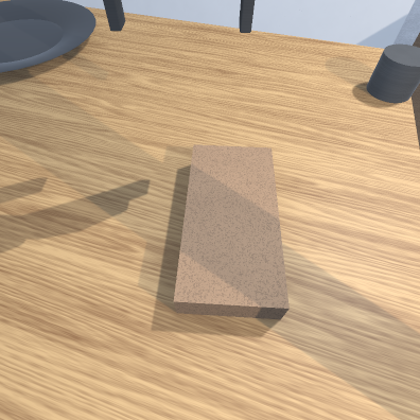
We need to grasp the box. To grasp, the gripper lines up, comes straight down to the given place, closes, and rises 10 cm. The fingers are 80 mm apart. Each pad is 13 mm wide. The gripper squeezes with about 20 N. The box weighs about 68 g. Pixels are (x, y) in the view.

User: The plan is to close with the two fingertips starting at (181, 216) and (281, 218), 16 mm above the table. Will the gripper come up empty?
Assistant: No.
